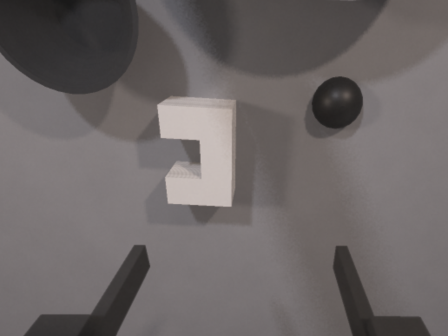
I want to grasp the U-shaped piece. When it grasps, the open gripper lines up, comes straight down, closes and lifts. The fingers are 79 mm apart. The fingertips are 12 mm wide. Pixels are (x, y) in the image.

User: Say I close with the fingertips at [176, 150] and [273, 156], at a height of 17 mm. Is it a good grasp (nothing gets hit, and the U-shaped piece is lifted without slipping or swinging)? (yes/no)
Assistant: yes
